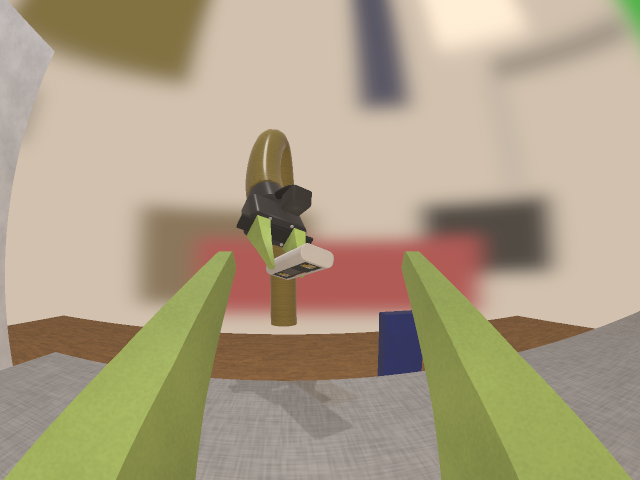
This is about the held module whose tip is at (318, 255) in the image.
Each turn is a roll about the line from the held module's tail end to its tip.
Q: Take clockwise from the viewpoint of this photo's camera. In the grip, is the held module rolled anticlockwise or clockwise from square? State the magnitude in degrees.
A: Clockwise, 4 degrees
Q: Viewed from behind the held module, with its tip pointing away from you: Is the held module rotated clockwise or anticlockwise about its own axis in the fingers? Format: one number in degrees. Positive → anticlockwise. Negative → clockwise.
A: +4
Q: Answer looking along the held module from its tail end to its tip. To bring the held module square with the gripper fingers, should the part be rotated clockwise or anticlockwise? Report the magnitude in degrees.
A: Clockwise, 4 degrees
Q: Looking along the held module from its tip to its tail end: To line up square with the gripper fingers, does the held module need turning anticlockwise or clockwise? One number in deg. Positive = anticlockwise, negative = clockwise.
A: +4
